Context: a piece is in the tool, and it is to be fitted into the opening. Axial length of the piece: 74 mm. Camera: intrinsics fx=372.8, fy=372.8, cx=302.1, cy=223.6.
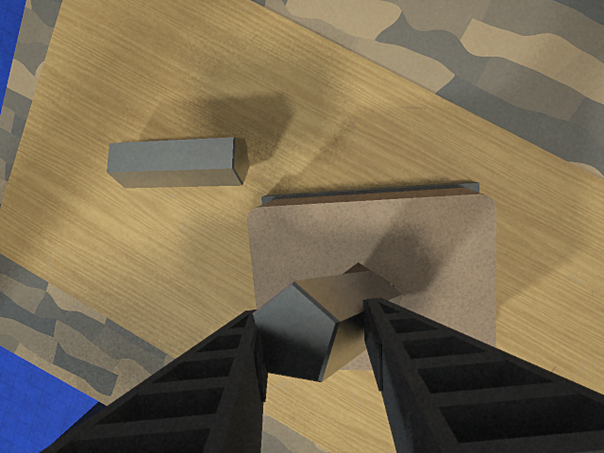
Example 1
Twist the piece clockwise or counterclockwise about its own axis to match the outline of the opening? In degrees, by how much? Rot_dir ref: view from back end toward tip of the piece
0°
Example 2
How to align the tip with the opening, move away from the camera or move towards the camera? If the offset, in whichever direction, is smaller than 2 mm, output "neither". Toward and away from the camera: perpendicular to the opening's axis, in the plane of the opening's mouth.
neither
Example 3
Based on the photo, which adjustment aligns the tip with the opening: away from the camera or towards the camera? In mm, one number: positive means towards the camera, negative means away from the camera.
-0.6
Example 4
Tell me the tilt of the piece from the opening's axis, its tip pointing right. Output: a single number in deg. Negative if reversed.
17
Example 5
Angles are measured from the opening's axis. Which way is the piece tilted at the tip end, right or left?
Right
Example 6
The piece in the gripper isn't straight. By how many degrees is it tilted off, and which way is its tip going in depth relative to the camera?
14°, tip away from the camera
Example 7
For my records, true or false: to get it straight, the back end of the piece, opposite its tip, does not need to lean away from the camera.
False
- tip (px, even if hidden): [372, 302]
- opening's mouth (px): [360, 296]
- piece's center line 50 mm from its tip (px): [327, 320]
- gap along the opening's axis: 7.2 mm
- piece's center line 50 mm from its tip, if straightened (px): [372, 362]
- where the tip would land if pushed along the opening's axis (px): [372, 296]
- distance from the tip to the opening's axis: 5.7 mm
